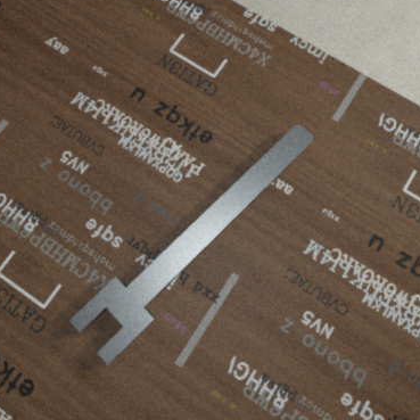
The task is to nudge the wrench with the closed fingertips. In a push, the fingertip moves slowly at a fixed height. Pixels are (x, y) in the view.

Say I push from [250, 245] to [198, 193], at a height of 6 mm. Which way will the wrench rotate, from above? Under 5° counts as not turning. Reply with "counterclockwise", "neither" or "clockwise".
counterclockwise
